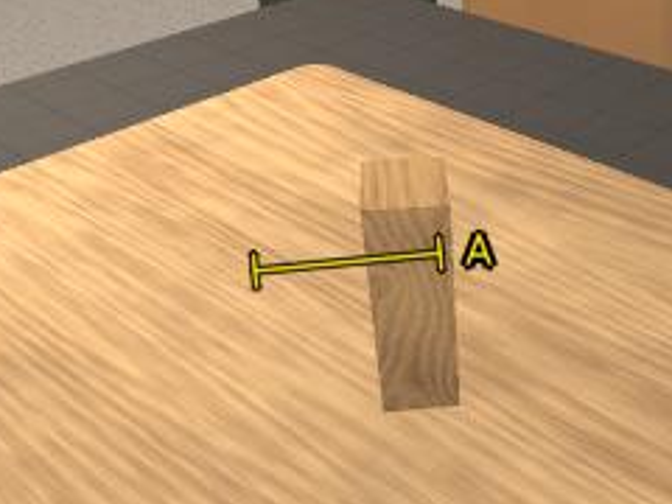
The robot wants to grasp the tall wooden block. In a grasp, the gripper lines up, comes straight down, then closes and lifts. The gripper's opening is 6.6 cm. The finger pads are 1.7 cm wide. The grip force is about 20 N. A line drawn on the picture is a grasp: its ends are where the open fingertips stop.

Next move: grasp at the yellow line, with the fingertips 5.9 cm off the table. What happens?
A finger hits the tall wooden block on the way in.
